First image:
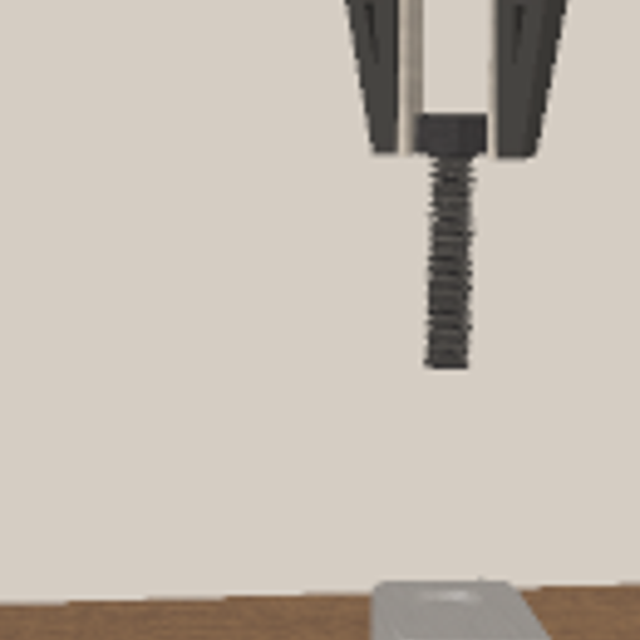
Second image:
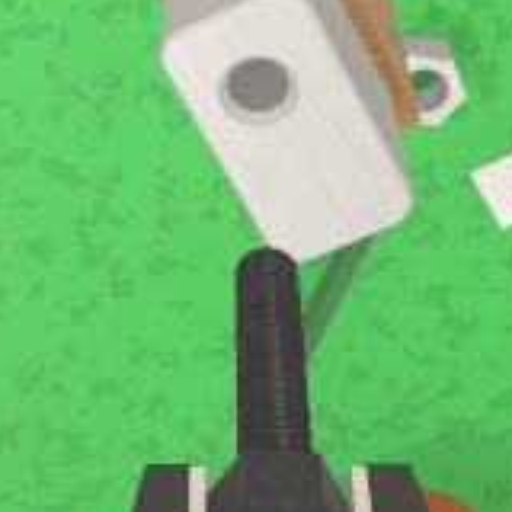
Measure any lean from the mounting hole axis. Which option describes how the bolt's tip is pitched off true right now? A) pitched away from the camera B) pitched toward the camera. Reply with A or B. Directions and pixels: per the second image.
A
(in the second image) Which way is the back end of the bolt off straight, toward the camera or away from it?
Toward the camera, by 3°.
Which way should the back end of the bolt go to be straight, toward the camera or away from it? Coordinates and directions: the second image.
Away from the camera, by 3°.
